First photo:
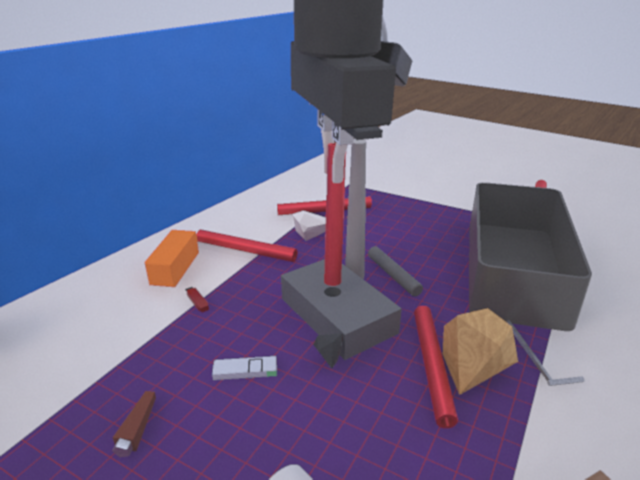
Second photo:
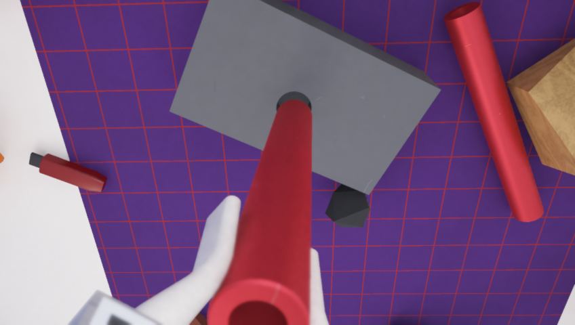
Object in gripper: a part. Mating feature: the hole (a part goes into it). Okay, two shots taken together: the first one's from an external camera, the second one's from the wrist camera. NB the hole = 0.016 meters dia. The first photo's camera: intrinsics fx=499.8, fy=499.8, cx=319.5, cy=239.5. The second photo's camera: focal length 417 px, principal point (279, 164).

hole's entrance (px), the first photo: (332, 291)
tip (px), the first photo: (332, 282)
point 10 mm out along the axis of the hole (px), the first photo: (332, 282)
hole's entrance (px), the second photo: (293, 108)
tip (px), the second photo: (294, 117)
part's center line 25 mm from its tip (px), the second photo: (291, 134)
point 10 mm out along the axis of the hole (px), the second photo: (294, 116)
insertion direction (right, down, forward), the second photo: [0.02, -0.49, 0.87]
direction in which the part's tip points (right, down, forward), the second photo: [0.08, -0.35, 0.93]
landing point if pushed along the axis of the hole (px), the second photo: (293, 108)
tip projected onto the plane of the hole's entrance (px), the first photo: (332, 291)
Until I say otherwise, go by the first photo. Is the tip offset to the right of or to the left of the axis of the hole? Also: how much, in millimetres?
0.1 mm left
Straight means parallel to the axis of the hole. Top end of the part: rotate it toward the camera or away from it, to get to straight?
Toward
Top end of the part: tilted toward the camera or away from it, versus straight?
Away
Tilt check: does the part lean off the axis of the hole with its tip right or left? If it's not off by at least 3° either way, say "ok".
ok
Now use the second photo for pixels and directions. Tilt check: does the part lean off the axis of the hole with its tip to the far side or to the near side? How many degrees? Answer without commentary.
8.4° to the far side
